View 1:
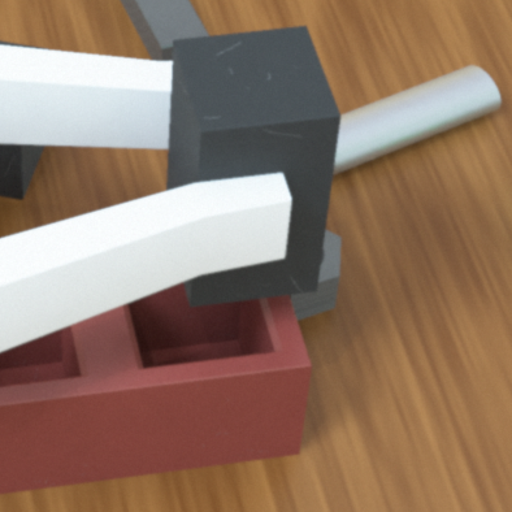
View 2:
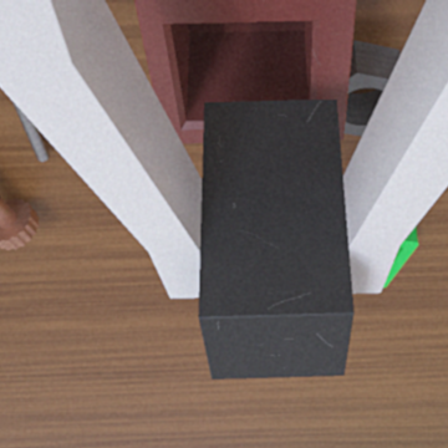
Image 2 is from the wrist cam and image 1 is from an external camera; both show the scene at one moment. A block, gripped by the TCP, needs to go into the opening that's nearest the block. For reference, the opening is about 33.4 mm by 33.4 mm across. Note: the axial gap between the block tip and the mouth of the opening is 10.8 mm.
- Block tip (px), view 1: [239, 253]
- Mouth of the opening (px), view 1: [196, 306]
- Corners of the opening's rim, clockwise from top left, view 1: [119, 266], [246, 251], [275, 347], [143, 364]
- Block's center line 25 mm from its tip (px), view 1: [245, 182]
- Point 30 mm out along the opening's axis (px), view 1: [201, 223]
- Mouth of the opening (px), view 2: [245, 79]
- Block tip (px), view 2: [271, 143]
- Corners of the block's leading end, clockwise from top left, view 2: [204, 101], [336, 98], [330, 180], [214, 182]
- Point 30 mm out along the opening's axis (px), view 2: [245, 174]
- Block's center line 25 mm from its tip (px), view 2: [273, 223]
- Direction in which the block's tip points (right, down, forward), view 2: [-0.03, -0.87, 0.49]
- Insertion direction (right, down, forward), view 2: [-0.03, -0.87, 0.49]
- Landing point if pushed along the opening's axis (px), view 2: [270, 111]
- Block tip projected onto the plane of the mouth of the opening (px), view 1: [237, 282]
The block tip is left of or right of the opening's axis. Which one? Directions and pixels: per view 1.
Right
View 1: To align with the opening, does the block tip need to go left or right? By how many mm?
10 mm left
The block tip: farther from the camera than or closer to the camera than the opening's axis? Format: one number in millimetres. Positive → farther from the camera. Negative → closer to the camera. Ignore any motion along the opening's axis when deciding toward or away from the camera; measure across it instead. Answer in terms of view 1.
9
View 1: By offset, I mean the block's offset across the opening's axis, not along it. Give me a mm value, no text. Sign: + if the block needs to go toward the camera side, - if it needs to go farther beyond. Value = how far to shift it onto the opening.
9
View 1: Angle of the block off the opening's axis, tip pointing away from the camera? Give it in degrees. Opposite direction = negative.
0
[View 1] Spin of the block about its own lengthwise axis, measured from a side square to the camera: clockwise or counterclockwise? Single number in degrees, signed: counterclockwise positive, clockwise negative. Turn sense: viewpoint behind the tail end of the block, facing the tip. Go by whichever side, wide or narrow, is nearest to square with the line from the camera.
16
